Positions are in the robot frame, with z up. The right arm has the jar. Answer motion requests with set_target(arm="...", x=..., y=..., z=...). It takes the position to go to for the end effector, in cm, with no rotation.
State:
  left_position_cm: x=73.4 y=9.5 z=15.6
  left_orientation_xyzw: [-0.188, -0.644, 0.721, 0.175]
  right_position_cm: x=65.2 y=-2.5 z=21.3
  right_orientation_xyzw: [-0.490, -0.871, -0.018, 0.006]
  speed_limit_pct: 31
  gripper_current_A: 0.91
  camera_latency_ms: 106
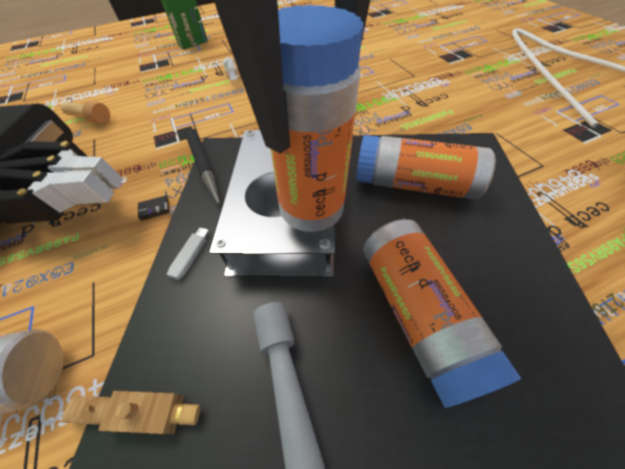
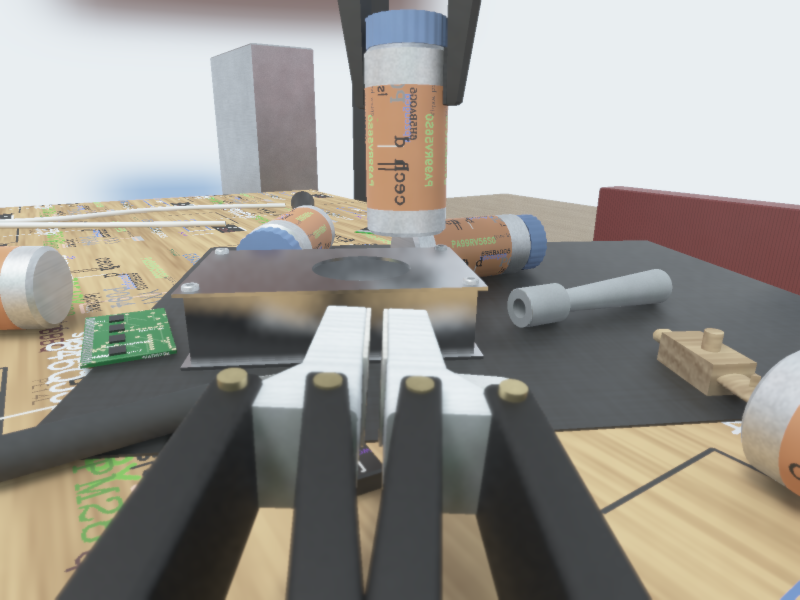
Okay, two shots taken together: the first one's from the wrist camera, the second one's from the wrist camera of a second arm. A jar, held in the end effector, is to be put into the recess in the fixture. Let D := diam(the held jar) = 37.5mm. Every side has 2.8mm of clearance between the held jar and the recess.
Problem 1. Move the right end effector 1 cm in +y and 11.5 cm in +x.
set_target(arm="right", x=76.7, y=-1.5, z=21.3)

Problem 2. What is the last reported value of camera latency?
106 ms
